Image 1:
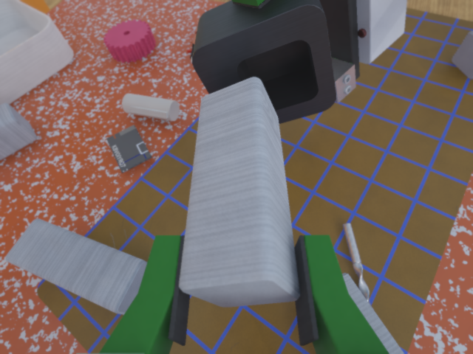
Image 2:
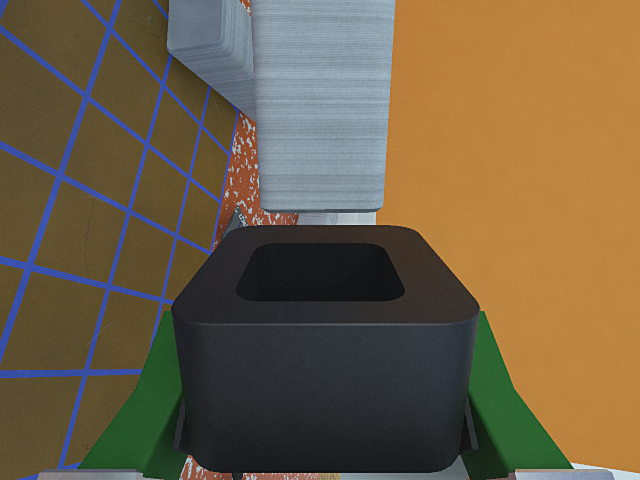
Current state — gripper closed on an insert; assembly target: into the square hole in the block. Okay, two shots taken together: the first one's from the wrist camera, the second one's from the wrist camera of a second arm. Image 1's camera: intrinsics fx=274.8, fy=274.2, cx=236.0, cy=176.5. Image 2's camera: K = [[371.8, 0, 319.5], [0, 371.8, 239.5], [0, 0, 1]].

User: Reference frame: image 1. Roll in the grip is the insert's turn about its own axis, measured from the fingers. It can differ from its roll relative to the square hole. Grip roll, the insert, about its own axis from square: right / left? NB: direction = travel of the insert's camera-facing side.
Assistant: left
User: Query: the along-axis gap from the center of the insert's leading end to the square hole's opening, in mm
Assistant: 10.7 mm
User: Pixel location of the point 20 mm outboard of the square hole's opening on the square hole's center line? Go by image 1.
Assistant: (283, 110)
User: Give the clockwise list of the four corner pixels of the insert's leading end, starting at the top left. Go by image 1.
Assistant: (201, 98), (256, 76), (276, 119), (228, 135)
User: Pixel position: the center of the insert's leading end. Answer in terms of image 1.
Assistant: (240, 109)
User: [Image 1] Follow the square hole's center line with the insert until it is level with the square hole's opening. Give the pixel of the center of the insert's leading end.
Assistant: (240, 94)
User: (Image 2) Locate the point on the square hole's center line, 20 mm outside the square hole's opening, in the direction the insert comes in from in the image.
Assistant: (320, 176)
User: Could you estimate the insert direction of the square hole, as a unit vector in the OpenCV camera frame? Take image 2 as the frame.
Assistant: [0.00, 0.95, 0.31]
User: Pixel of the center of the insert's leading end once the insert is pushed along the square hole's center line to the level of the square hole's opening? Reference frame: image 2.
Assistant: (319, 239)
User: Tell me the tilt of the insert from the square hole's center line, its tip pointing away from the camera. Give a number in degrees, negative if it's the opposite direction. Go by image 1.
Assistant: 0
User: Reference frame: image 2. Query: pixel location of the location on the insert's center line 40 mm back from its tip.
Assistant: (320, 29)
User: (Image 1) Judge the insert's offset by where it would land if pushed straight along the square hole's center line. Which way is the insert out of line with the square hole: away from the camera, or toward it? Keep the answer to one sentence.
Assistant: It is out of line away from the camera.
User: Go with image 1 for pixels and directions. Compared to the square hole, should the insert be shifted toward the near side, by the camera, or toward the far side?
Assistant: Toward the near side, 5.0 mm.
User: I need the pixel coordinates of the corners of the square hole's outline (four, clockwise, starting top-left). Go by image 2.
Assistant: (257, 242), (382, 242), (411, 301), (229, 301)
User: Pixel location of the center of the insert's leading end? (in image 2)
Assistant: (319, 200)
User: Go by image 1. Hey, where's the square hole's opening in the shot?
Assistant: (279, 81)
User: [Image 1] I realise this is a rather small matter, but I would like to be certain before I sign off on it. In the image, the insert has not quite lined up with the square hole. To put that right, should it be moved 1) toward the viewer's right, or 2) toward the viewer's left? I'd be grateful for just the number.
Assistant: 1
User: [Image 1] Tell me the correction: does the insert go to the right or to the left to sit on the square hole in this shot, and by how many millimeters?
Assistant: To the right, 18.7 millimeters
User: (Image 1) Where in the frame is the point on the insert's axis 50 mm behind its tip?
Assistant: (241, 201)
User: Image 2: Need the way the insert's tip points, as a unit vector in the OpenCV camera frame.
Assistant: [-0.01, 0.95, 0.32]
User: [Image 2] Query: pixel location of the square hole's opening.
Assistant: (320, 266)
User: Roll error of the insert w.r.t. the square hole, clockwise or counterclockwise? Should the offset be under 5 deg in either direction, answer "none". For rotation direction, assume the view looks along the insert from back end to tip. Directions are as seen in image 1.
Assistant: none
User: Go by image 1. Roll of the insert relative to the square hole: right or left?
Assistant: left
